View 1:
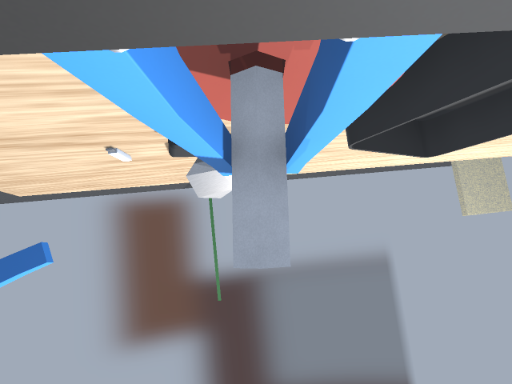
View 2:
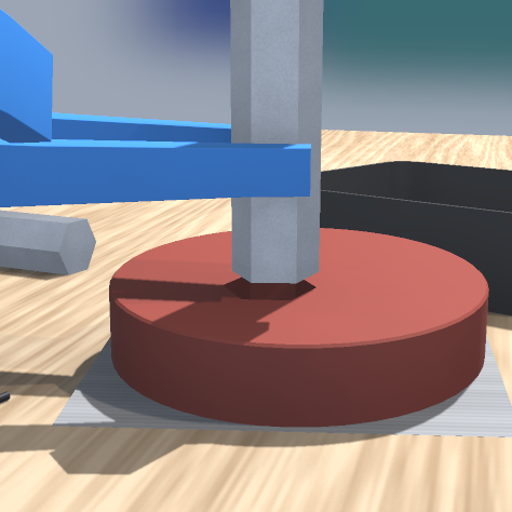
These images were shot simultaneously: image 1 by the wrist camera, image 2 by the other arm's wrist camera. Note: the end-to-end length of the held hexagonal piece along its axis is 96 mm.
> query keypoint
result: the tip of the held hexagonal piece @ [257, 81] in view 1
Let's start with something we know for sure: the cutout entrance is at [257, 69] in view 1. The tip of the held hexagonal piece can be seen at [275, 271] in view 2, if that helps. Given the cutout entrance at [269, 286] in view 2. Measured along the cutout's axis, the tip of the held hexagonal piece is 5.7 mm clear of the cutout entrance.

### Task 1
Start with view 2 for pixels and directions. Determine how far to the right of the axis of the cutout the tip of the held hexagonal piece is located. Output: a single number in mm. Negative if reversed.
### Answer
+2.0
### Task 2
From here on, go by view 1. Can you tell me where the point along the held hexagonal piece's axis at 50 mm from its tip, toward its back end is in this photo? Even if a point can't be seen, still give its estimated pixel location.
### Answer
[259, 173]
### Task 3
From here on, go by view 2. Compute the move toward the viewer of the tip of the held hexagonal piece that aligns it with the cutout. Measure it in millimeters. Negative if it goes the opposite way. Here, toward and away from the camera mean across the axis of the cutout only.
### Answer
-0.2
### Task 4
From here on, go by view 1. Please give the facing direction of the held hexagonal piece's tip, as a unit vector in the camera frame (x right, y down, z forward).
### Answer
[-0.03, -0.99, 0.15]
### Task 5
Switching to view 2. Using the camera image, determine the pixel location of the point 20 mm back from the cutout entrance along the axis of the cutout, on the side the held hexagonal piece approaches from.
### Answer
[269, 231]
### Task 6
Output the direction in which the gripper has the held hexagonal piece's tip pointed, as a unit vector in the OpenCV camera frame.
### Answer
[-0.02, 0.97, 0.23]
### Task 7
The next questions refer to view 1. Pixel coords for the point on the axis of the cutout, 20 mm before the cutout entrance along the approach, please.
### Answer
[257, 105]
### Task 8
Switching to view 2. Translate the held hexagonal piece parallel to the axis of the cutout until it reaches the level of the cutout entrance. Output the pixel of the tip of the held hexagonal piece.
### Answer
[275, 286]
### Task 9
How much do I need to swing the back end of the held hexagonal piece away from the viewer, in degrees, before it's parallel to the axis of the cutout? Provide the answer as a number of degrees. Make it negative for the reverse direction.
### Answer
0
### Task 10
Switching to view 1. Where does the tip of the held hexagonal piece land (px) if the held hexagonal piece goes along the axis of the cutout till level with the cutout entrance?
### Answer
[256, 71]
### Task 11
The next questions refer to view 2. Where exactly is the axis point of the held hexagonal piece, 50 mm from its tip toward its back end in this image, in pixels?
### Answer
[276, 131]
